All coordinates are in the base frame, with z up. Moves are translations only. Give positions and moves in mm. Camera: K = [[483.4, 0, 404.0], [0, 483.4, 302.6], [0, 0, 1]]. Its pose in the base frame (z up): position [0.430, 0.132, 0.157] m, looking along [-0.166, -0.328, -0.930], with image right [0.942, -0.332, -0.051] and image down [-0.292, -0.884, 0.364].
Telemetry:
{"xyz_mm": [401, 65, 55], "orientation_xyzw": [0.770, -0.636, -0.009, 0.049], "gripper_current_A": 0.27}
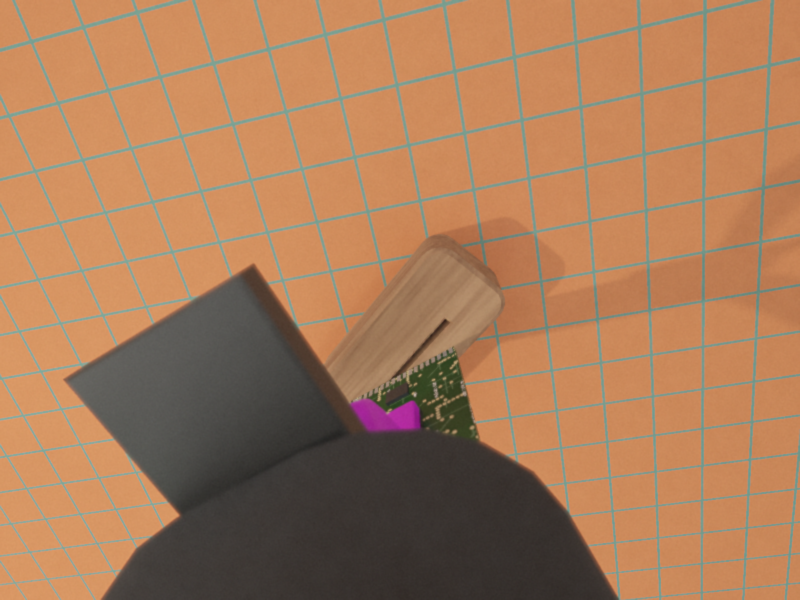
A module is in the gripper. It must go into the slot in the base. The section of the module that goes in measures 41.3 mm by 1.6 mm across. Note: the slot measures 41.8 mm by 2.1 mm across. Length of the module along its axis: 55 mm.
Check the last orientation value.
[0.770, -0.636, -0.009, 0.049]
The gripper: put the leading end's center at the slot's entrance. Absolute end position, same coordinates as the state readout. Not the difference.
[404, 64, 47]
